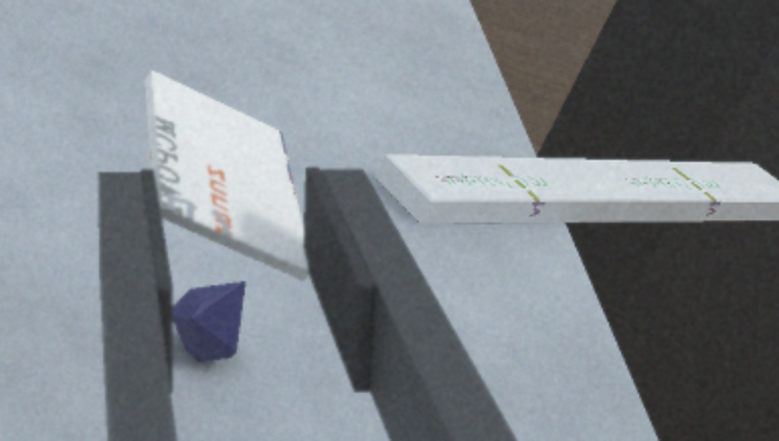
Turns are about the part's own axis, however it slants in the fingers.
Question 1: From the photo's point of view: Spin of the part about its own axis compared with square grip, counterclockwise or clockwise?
Clockwise
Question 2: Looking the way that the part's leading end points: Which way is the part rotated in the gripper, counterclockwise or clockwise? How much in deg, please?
Clockwise, 29.9 deg
